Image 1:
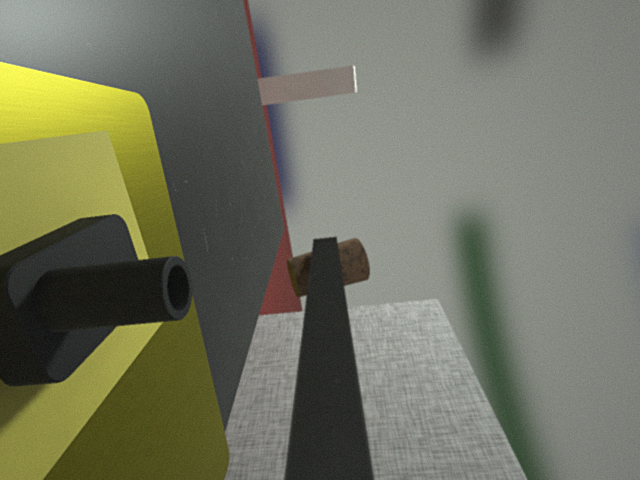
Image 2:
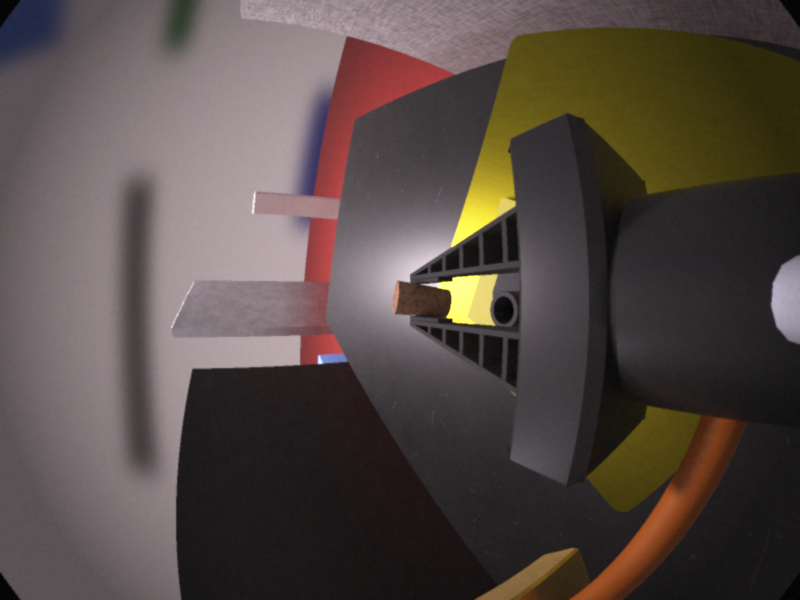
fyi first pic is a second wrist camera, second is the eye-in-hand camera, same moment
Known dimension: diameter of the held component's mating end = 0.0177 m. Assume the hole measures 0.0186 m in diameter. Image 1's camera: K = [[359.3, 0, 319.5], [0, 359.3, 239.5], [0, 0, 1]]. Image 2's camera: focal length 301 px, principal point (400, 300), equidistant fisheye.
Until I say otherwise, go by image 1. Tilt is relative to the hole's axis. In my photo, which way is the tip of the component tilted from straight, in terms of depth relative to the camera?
Toward the camera

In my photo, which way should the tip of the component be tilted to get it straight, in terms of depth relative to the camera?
Away from the camera

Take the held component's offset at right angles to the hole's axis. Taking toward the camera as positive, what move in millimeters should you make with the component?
5 mm

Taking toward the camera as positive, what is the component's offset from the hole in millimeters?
-5 mm

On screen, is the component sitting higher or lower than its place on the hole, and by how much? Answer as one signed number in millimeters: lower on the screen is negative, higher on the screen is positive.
-1 mm

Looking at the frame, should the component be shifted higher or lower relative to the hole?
Higher

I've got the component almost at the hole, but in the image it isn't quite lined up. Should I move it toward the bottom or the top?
top

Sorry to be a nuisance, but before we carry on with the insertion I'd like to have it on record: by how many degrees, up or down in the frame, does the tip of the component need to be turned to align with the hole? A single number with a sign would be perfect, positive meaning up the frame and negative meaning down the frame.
+10°

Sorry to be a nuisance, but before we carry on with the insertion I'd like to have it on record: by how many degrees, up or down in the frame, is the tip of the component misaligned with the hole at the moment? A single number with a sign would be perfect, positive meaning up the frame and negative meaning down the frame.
-10°

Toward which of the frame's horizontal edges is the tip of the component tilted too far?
Toward the bottom edge
